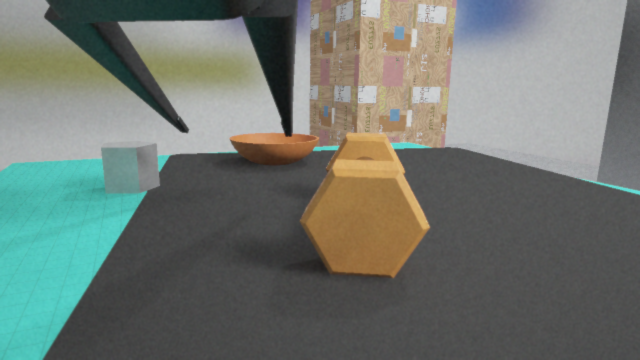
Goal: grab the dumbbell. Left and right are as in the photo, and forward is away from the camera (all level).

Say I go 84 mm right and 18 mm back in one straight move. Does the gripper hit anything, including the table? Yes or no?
No
